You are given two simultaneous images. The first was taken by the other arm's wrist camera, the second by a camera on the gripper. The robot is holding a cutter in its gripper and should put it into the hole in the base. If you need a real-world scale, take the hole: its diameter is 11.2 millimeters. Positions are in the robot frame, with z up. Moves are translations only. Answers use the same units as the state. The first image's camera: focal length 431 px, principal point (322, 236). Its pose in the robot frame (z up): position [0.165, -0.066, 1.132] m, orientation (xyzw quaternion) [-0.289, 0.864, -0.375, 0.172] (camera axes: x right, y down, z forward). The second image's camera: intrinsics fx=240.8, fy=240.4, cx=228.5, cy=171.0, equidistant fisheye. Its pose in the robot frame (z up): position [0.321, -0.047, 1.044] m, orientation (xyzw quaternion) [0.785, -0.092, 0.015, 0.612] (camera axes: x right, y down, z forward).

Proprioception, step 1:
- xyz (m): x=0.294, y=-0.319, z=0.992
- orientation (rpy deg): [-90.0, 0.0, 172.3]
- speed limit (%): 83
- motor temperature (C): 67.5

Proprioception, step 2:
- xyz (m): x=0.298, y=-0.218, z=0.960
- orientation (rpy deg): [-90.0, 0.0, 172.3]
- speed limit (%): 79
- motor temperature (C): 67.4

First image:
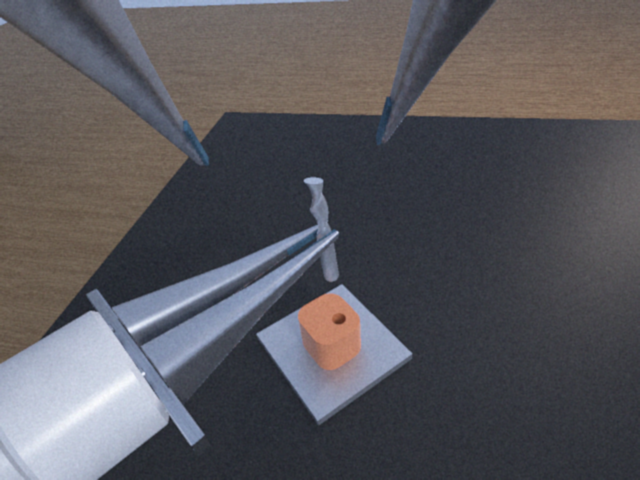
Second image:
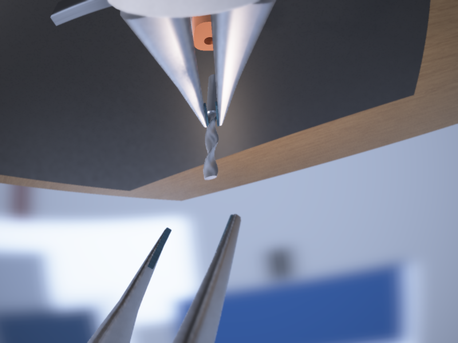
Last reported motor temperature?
67.4 C

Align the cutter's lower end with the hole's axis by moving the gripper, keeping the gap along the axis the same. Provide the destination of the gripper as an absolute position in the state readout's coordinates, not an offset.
x=0.298, y=-0.221, z=0.960

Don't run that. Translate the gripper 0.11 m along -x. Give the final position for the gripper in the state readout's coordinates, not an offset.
x=0.188, y=-0.218, z=0.960
